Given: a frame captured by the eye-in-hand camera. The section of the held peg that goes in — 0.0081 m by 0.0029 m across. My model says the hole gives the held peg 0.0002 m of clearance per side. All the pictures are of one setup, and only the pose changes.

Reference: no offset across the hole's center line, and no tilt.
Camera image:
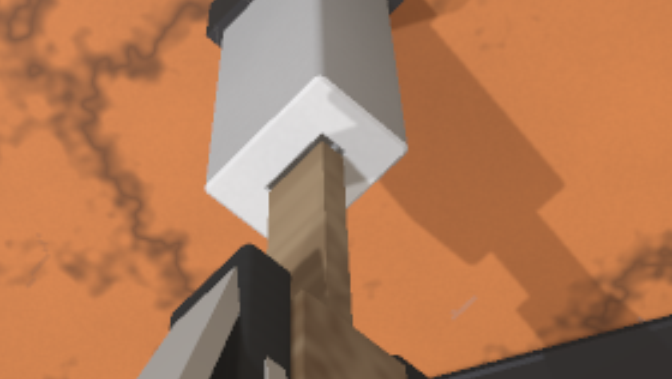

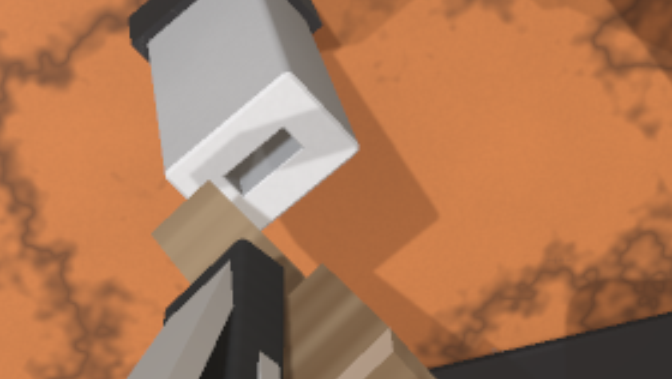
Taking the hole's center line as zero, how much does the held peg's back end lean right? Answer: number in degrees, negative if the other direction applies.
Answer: 15

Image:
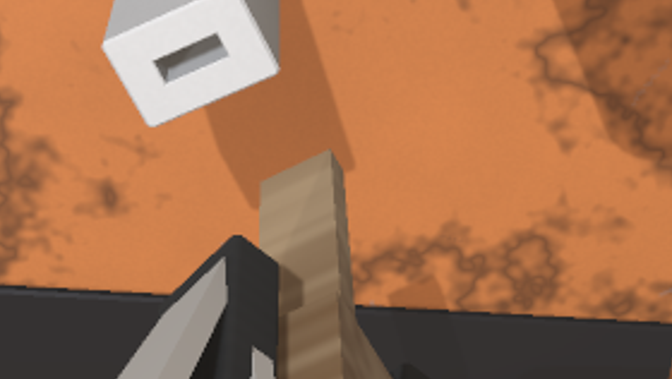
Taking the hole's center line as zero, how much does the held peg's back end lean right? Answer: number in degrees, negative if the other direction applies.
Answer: 0

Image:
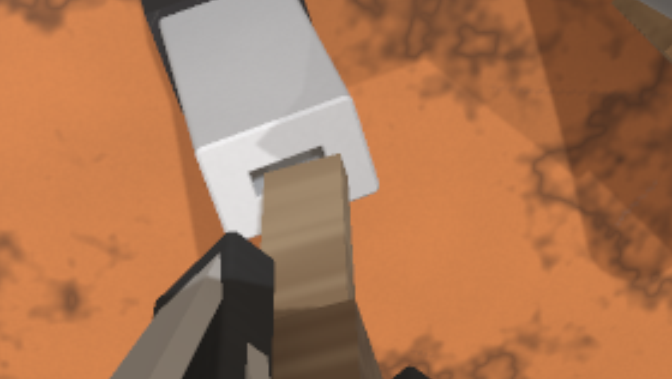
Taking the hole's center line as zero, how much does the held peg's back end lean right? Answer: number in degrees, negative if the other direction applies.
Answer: -11
